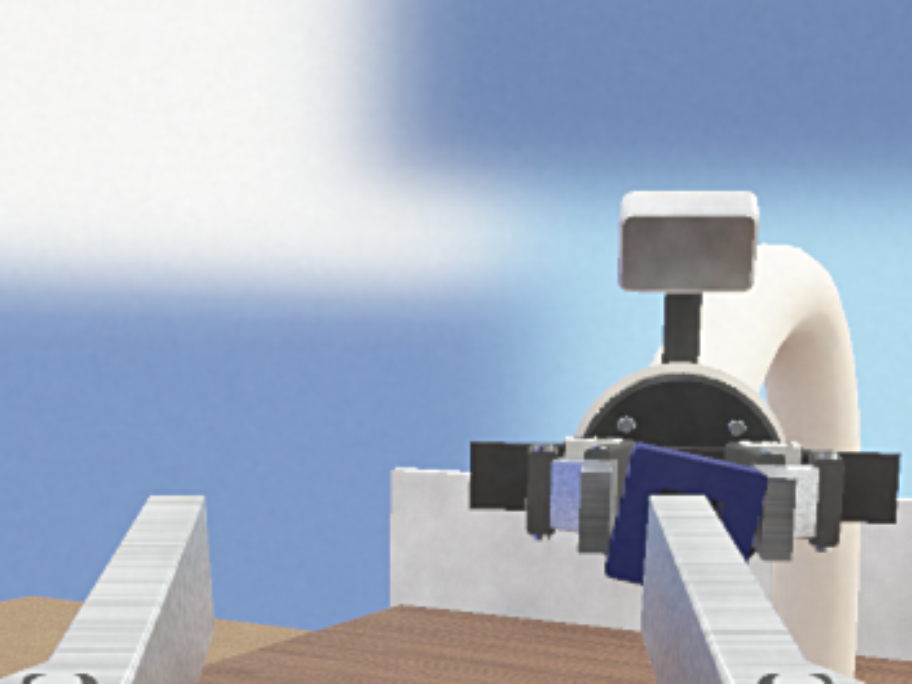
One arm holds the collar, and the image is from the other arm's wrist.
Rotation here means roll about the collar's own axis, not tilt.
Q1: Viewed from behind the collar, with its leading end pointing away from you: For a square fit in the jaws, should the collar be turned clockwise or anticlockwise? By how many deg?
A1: 11° clockwise
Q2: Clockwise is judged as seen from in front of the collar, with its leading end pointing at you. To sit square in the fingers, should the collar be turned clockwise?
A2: No
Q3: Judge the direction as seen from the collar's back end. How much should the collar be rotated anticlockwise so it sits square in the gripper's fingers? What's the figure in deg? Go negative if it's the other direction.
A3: -11
